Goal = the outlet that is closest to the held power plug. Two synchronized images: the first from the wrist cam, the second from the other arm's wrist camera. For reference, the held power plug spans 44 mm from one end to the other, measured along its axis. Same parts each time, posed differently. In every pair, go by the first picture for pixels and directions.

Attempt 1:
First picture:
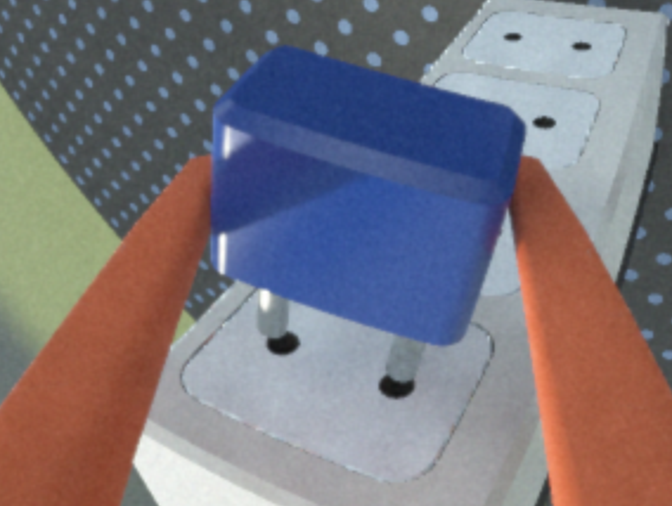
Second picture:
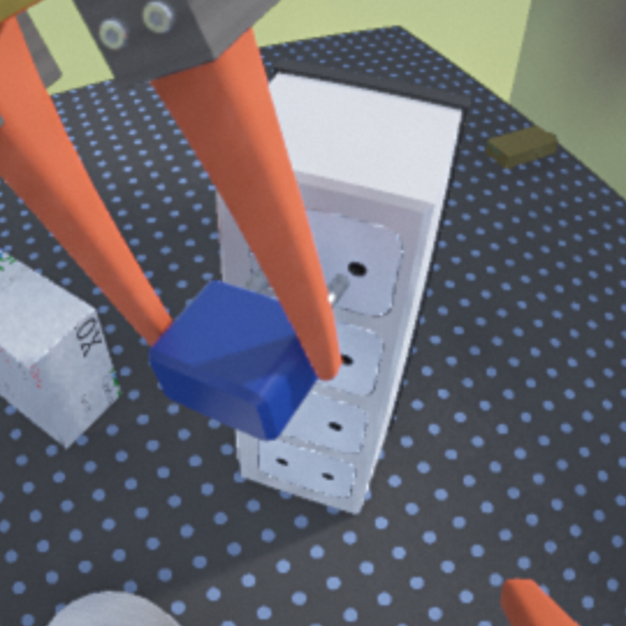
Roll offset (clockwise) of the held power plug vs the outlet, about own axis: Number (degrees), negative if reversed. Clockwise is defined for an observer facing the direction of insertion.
-10
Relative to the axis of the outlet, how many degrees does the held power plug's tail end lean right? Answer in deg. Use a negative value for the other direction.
+10
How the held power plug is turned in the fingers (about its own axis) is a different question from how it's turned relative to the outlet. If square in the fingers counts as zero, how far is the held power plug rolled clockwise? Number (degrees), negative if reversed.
+14

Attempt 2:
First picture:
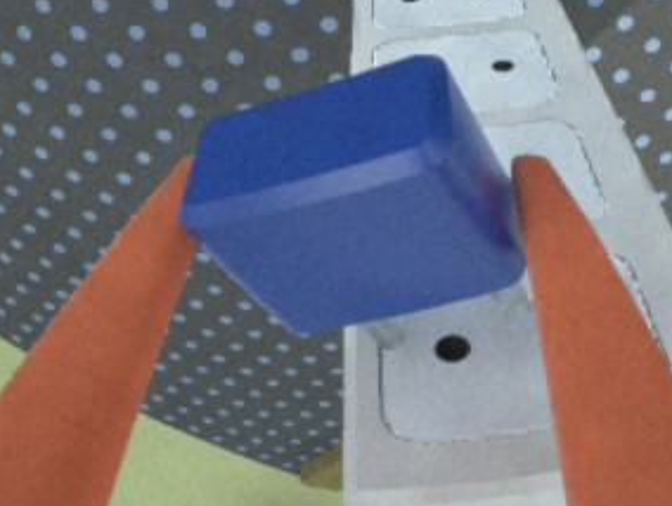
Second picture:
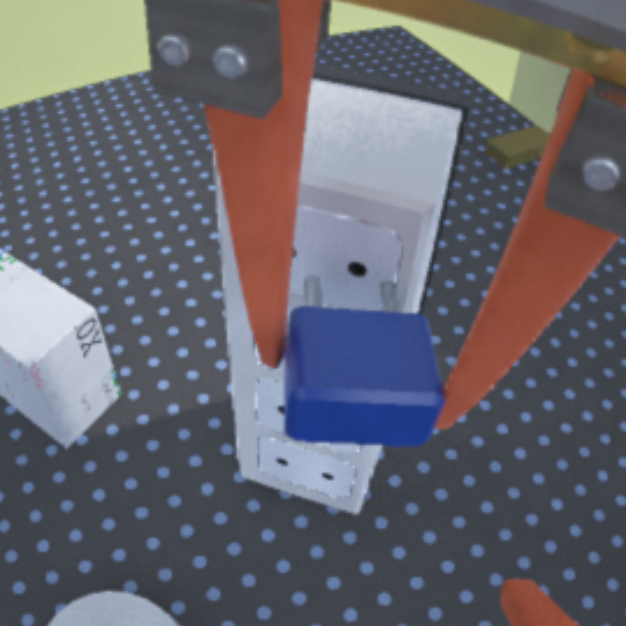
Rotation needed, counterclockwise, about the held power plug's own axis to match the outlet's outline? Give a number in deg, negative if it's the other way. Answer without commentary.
+3
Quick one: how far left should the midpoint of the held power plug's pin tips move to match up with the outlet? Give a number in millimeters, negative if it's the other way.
-8.9
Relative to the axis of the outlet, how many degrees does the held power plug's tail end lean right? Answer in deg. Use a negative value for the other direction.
-19
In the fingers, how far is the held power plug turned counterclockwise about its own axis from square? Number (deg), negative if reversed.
+1

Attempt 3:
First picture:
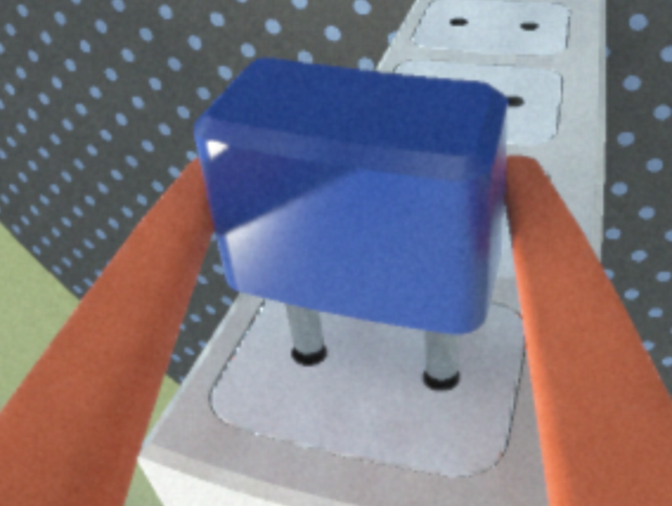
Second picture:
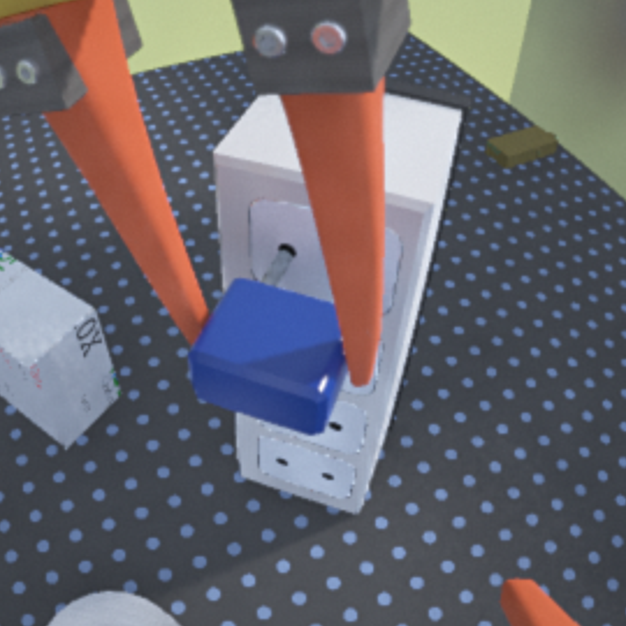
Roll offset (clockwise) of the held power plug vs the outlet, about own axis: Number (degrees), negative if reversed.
0
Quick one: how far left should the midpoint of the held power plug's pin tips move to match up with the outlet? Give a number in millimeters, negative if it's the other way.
+0.1
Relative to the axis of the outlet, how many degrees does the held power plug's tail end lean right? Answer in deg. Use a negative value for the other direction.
0
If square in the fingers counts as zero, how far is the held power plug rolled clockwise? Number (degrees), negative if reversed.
+13

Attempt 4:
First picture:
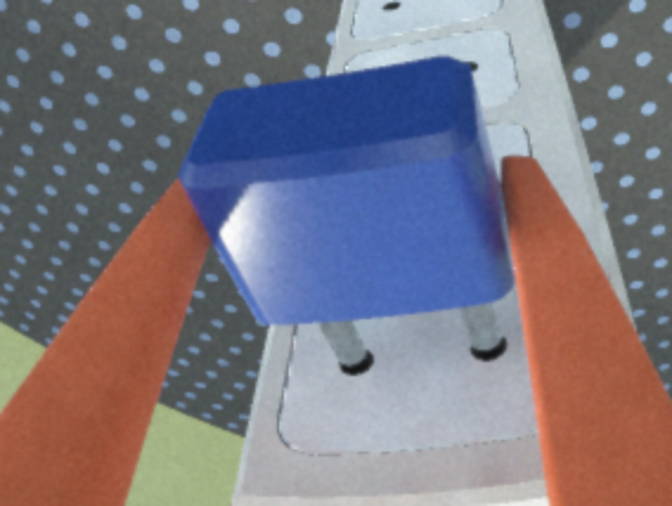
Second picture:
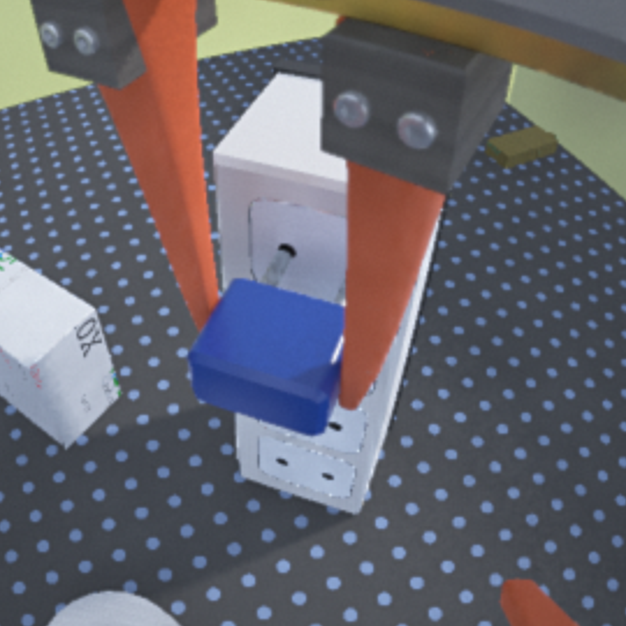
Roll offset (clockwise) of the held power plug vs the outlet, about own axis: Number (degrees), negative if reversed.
0
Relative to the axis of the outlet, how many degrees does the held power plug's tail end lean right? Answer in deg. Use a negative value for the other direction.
0
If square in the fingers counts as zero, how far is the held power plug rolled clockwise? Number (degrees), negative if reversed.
+1

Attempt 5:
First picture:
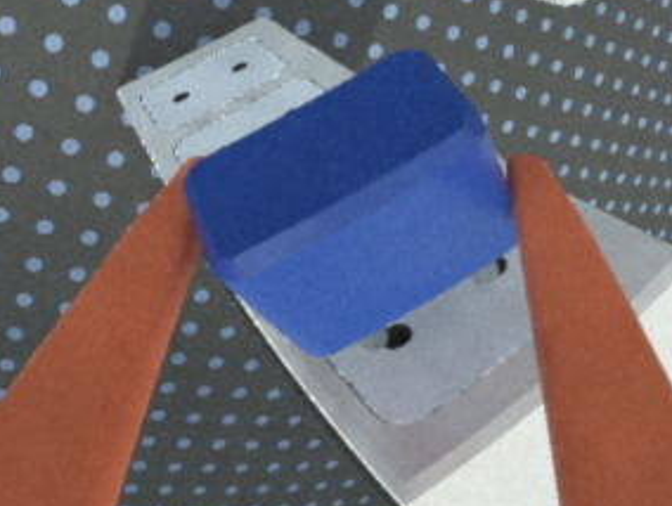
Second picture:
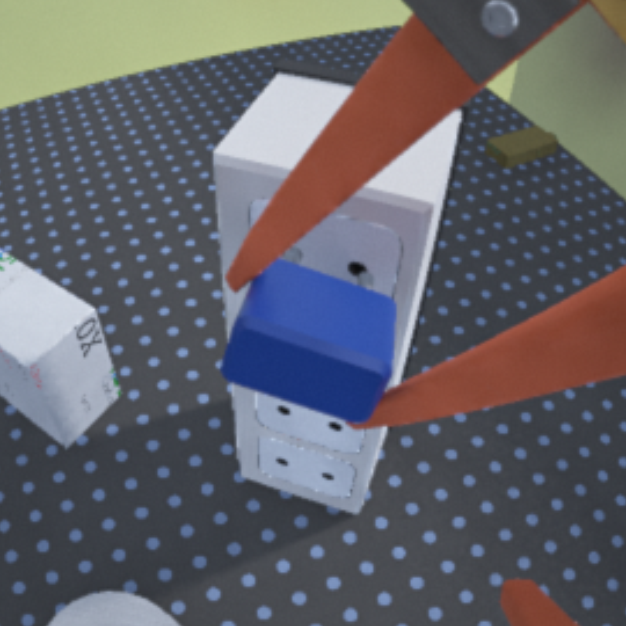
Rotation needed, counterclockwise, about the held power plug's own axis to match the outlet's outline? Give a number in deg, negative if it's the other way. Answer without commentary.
+12
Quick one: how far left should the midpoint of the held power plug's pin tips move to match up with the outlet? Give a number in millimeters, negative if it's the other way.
-2.4
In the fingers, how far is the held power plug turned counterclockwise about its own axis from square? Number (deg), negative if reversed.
+28
